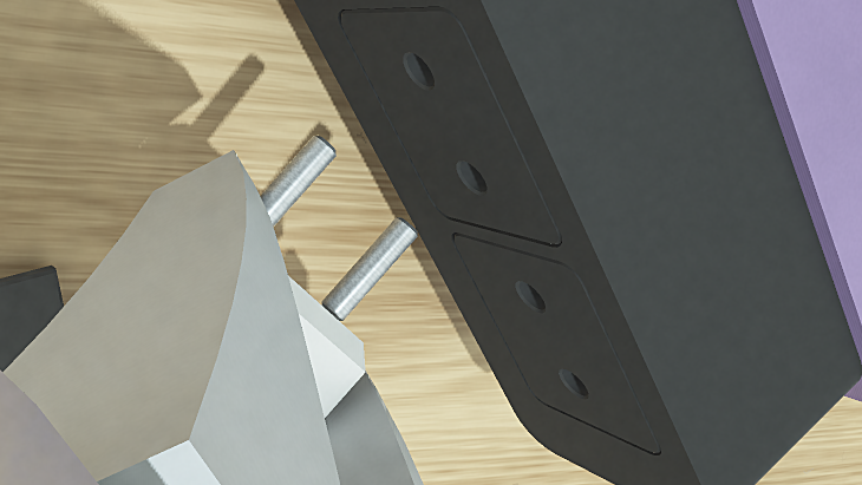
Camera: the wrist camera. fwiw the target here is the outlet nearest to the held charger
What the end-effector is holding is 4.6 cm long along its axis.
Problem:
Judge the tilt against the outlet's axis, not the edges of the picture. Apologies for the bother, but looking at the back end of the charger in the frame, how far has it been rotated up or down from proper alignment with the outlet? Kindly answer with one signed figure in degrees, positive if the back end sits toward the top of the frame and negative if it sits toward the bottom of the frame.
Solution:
-10°
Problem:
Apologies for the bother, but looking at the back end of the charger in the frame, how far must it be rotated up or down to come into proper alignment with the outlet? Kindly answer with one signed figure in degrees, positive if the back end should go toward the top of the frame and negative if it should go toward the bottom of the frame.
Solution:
+10°
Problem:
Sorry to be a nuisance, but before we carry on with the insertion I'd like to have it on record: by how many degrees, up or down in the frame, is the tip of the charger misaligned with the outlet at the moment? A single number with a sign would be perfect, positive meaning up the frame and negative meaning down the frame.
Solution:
+10°
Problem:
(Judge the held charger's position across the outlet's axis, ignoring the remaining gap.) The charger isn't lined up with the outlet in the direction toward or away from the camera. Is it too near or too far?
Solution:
Too far
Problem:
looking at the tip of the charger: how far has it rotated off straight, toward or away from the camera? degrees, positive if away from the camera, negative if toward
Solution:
-14°
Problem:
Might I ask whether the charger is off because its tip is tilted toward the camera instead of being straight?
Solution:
Yes
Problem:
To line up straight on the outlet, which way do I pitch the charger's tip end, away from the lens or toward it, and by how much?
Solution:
Away from the lens, 14°
